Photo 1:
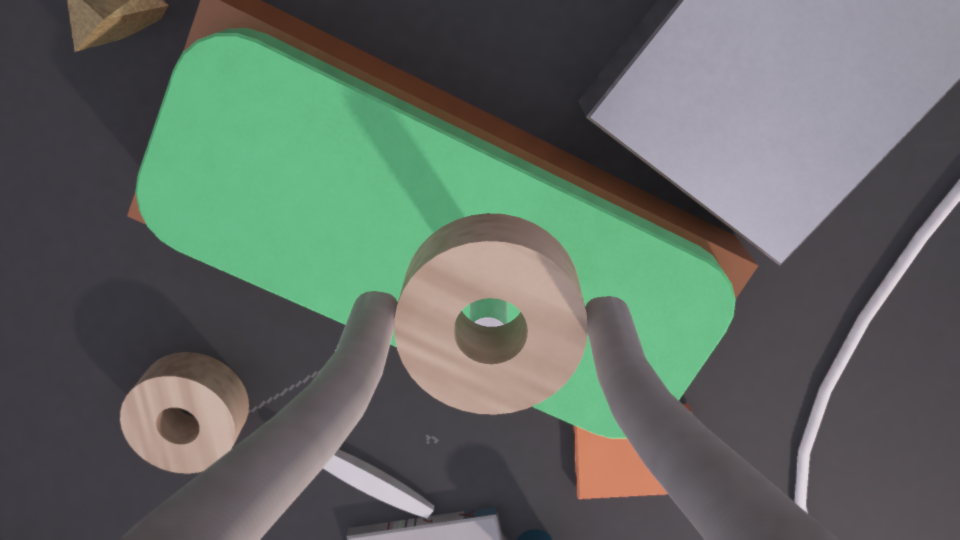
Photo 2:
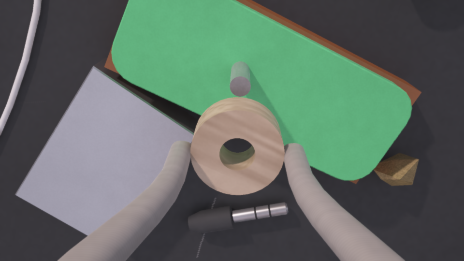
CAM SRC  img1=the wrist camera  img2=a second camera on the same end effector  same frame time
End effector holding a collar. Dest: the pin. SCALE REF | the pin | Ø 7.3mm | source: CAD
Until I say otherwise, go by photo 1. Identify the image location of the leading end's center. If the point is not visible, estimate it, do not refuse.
(491, 296)
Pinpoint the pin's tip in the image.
(487, 335)
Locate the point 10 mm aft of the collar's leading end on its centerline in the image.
(490, 324)
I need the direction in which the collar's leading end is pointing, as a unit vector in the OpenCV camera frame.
[0.02, -0.39, 0.92]
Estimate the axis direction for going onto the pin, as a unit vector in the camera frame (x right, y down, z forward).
[0.02, -0.39, 0.92]
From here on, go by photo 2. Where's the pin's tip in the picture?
(240, 86)
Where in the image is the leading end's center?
(237, 137)
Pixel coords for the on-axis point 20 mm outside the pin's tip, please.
(240, 105)
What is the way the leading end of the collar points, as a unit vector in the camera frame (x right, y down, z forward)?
[0.02, -0.39, 0.92]
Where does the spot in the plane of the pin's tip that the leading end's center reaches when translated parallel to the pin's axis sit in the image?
(238, 123)
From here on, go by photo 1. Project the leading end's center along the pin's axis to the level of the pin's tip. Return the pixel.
(492, 265)
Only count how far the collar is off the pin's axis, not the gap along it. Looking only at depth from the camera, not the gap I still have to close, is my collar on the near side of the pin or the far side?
It's on the near side.
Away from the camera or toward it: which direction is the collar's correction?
Away from the camera.
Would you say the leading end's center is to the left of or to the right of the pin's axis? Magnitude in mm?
0 mm
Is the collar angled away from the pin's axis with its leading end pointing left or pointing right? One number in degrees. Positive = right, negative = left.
0
